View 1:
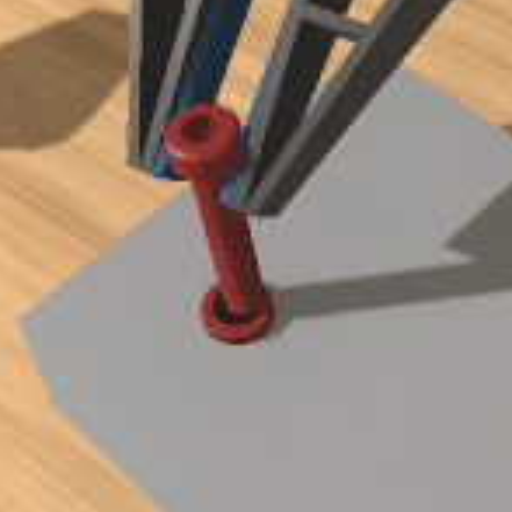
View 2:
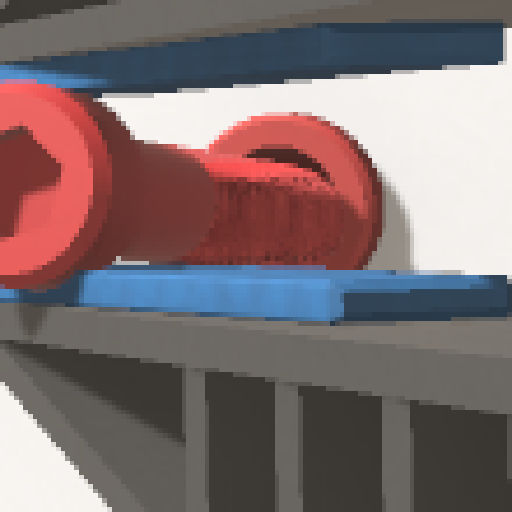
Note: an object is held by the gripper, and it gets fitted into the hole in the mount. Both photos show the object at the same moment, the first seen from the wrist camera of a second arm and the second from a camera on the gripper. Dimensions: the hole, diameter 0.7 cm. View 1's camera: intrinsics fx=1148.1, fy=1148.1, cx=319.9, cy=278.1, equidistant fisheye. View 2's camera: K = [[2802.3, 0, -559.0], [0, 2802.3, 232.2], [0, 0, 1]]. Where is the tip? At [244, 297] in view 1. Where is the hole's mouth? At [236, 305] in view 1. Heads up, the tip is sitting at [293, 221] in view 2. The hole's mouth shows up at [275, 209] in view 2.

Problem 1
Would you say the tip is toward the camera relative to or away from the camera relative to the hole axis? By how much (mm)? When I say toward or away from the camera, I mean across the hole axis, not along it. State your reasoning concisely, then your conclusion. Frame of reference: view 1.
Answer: View 1: tip at [244, 297], hole at [236, 305]
View 2: tip at [293, 221], hole at [275, 209]
Let g be the gap along the axis, d the offset away from view 1's camera, and s the offset to the right in view 1
s ≈ 1.3 mm
In view 1 it looks 1.0 mm out along the axis: 0.56 g + 0.83 d - 0.01 s = 1.0
In view 2 it looks -0.9 mm out along the axis: 0.34 g - 0.77 d - 0.54 s = -0.9
Solving: g = 0.9 mm, d = 0.6 mm
=> away, 0.6 mm
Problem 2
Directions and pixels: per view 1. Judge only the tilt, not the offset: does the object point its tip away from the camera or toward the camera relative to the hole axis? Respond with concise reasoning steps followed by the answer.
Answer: If it were straight, the object would be seen about 34° from end-on
It's seen about 36° from end-on
Its back end leans 36 - 34 = 2° away from the camera, so its tip points toward the camera
=> toward
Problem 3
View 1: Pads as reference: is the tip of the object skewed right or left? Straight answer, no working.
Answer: right
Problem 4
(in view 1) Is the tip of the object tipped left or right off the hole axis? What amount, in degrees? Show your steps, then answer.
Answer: Tip at [244, 297]
30 mm back along its center line: [208, 155]
If it were straight, that would be at [225, 157]
The difference has a component of 16.9 px left
At about 8.3 px/mm, that's 16.9 / 8.3 = 2.0 mm
Its back end leans asin(2.0 / 30) = 4° that way, so its tip points right
=> right, 4 degrees
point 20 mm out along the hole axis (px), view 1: [223, 218]
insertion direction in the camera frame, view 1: [0.02, 0.57, 0.82]
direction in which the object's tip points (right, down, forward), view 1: [0.10, 0.58, 0.81]
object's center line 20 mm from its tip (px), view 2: [143, 201]
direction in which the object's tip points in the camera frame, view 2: [0.61, 0.04, 0.79]
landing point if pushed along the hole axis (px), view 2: [299, 220]
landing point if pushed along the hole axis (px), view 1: [245, 300]
